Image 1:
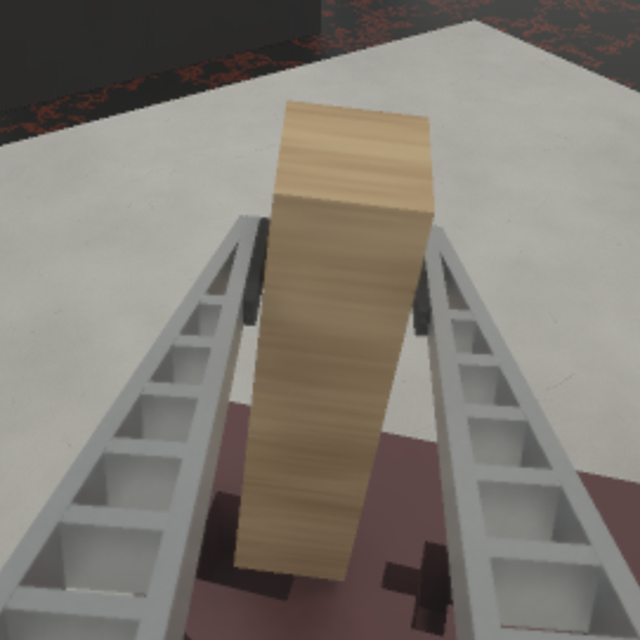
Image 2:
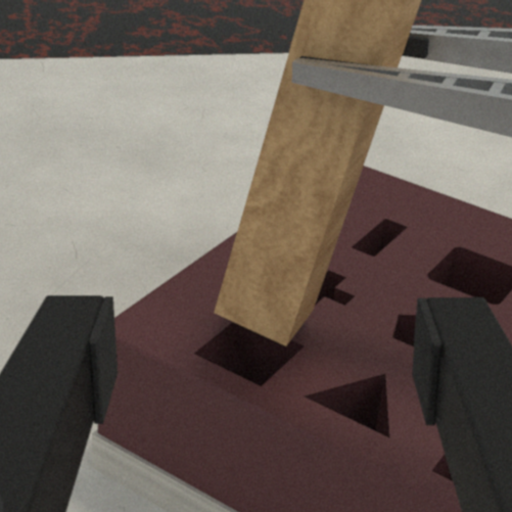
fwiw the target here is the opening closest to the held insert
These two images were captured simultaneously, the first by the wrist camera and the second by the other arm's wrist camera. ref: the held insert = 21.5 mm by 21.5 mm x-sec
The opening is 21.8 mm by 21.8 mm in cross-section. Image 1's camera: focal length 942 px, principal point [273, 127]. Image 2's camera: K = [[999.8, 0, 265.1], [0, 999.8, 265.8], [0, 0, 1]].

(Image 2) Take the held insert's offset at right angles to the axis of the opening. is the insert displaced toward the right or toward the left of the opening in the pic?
toward the right
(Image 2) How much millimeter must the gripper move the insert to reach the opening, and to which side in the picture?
3 mm to the left
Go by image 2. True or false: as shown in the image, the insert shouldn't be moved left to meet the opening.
False
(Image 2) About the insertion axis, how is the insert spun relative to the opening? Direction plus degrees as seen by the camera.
CCW 11°
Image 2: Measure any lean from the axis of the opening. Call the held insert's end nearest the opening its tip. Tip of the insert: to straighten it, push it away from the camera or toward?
Away
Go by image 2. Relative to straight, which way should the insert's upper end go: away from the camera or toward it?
Its upper end should go toward the camera.
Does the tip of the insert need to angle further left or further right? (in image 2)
Further right
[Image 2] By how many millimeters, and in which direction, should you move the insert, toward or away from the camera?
8 mm toward the camera
